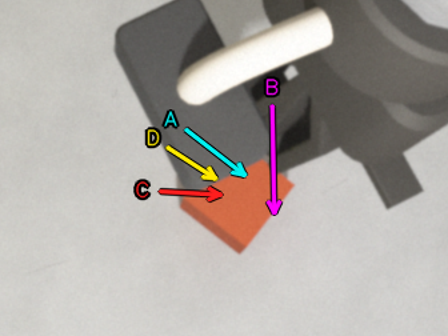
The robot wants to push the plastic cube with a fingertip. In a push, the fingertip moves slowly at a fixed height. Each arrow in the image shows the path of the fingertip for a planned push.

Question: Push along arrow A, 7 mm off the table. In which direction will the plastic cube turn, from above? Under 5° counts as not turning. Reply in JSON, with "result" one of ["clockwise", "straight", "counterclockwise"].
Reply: {"result": "clockwise"}
